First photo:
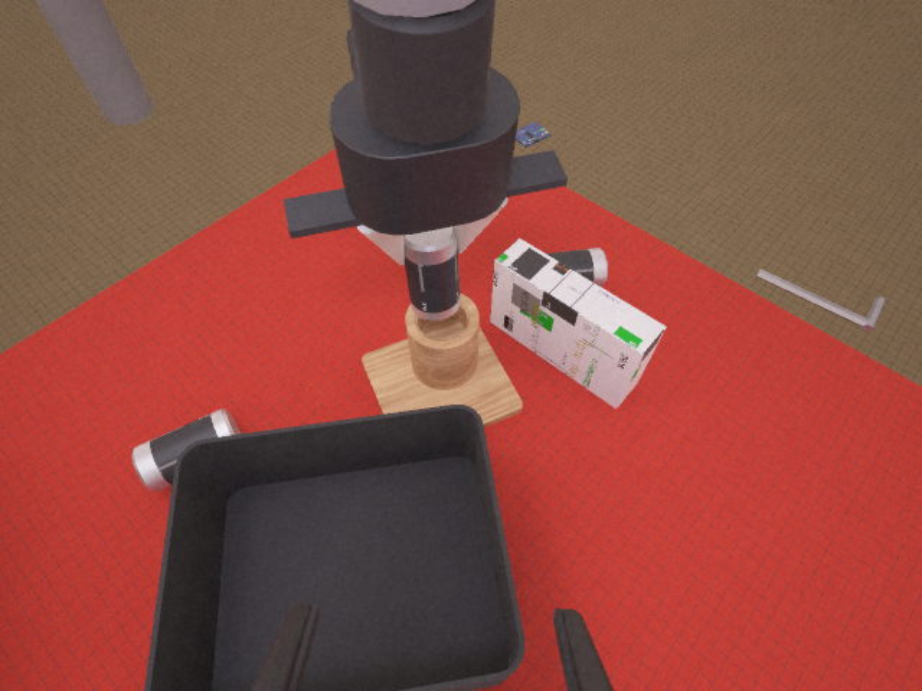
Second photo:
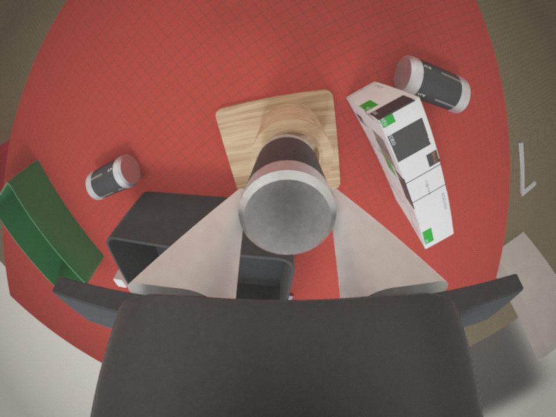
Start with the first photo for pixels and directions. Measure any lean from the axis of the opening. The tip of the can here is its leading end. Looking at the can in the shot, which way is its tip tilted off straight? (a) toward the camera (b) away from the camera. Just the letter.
a
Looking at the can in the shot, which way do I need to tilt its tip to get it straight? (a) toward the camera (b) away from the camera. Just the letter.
b
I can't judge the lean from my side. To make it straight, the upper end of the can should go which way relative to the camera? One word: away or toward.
toward
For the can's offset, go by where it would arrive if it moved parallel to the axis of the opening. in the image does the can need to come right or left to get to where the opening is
right
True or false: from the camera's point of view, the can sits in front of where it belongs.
False
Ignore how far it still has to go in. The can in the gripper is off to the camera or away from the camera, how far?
Away from the camera, 2 mm.
